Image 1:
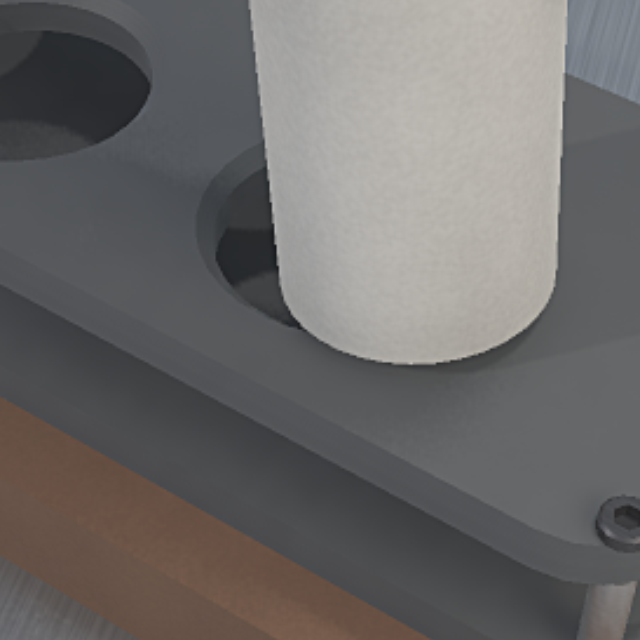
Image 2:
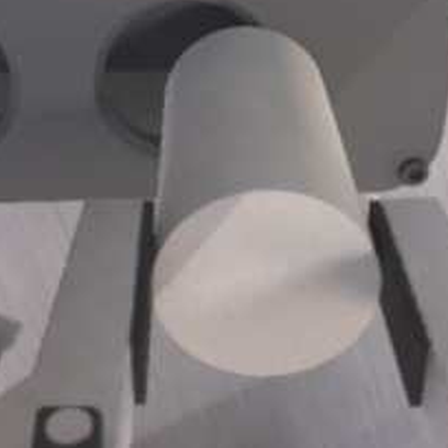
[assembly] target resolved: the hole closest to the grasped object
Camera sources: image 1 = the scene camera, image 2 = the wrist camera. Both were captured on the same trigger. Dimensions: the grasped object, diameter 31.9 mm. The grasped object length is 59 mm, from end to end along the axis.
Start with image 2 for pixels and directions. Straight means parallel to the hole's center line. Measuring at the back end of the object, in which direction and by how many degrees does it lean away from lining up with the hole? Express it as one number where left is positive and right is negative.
+5°
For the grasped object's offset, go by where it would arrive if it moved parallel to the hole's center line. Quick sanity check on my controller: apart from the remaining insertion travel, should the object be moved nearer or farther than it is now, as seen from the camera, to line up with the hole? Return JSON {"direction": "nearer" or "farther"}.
{"direction": "nearer"}
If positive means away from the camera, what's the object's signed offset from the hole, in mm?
+6.7 mm
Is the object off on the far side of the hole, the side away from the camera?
Yes
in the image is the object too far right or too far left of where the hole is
too far right
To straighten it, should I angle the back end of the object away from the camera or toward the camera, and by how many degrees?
Away from the camera, 2 degrees
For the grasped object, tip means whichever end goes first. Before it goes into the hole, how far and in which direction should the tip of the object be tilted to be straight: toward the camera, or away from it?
2° toward the camera
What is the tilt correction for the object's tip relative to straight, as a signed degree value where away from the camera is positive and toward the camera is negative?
-2°
